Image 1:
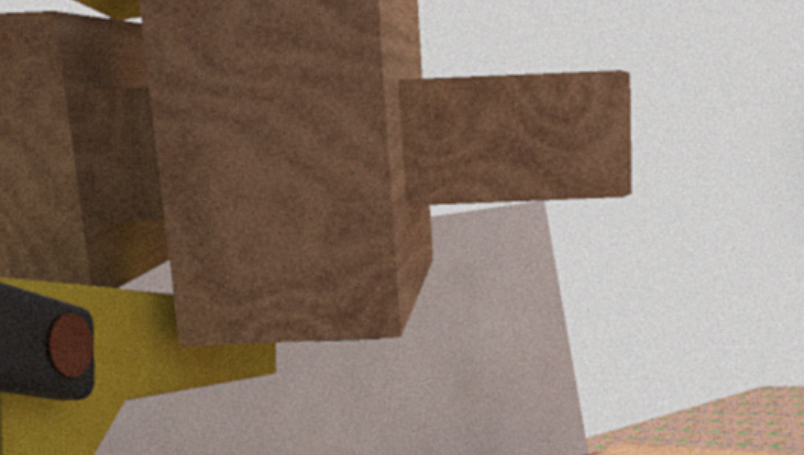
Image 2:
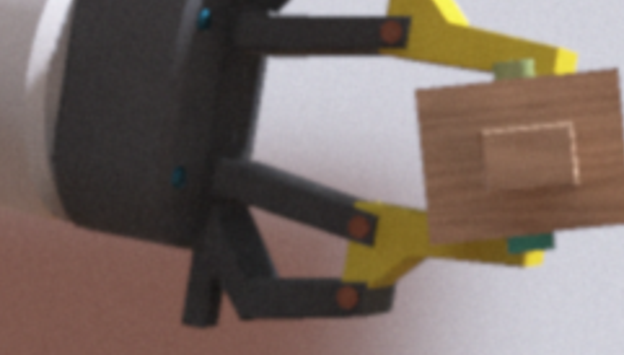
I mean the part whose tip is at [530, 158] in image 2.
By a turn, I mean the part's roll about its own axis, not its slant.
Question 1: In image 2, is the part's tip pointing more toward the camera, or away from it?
Toward
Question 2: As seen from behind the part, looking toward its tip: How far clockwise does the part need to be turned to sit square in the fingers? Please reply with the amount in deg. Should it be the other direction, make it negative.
-15
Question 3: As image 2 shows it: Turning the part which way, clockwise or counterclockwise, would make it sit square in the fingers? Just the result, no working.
Clockwise
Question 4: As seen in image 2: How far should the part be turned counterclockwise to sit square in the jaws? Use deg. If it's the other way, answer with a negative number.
-15
